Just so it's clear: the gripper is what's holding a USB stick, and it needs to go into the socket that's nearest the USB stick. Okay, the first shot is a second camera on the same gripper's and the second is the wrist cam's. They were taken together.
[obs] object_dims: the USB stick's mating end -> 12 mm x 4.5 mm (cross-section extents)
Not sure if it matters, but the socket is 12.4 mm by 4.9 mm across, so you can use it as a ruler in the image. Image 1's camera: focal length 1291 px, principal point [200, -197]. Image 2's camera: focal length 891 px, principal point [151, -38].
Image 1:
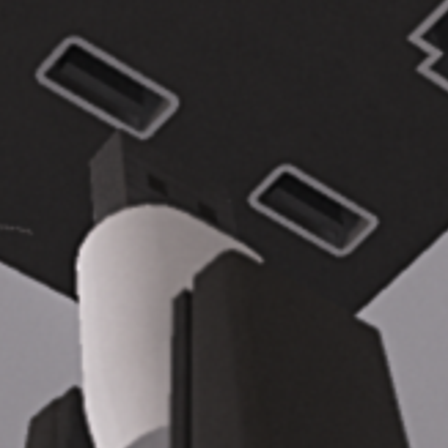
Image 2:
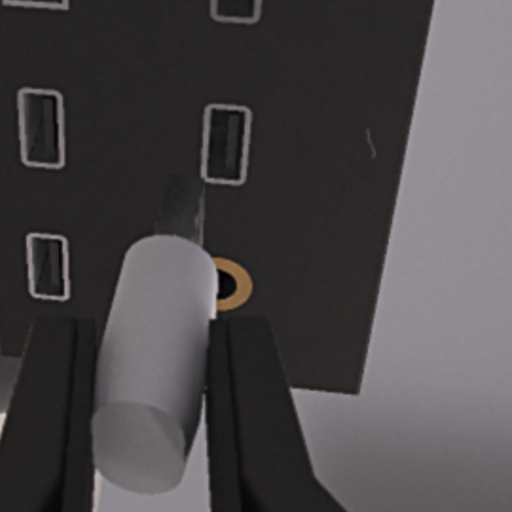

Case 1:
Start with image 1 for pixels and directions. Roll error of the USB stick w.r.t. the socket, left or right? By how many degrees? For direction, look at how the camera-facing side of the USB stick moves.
Left, 1°
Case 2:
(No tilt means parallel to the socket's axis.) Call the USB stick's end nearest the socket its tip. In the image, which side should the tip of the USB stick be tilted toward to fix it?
Right
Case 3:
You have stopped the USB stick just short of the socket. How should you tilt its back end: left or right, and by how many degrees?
Left, 2°
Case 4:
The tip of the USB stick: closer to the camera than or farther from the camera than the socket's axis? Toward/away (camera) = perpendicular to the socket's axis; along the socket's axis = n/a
Closer
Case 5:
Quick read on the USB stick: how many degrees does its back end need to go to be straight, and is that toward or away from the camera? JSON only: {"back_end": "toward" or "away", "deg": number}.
{"back_end": "away", "deg": 3}
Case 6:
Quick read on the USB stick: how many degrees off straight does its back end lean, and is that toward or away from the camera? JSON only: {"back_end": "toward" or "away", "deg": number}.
{"back_end": "toward", "deg": 3}
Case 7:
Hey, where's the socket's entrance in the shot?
[108, 88]
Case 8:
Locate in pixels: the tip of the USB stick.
[159, 174]
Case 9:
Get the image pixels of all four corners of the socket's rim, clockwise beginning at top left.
[72, 41], [173, 101], [142, 134], [41, 75]
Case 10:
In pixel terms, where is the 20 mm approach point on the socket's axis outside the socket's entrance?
[114, 234]
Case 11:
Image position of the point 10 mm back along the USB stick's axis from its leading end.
[171, 253]
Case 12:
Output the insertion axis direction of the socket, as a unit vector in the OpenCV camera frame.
[-0.09, -0.41, 0.91]
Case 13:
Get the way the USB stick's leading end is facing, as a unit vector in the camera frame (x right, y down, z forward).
[-0.13, -0.37, 0.92]
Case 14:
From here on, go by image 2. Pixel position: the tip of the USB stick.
[185, 211]
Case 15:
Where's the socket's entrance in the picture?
[225, 145]
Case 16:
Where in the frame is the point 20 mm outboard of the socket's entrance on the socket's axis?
[219, 250]
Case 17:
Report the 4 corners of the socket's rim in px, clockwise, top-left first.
[210, 107], [246, 110], [240, 180], [205, 177]
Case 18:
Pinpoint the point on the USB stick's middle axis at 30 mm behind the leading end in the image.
[141, 430]
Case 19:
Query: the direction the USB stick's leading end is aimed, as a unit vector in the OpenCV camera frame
[0.17, -0.45, 0.87]
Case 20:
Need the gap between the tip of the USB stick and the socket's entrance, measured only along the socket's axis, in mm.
15.6 mm
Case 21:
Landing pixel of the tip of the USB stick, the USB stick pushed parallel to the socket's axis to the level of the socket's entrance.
[194, 132]
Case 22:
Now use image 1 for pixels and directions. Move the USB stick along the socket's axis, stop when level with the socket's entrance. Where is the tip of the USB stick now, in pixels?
[149, 66]
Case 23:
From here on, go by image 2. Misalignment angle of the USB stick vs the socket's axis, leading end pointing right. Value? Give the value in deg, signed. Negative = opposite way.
4
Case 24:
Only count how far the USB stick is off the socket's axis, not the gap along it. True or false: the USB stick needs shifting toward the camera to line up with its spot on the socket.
False
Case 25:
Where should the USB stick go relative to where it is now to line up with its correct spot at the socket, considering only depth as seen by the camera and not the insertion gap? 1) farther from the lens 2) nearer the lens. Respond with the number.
1
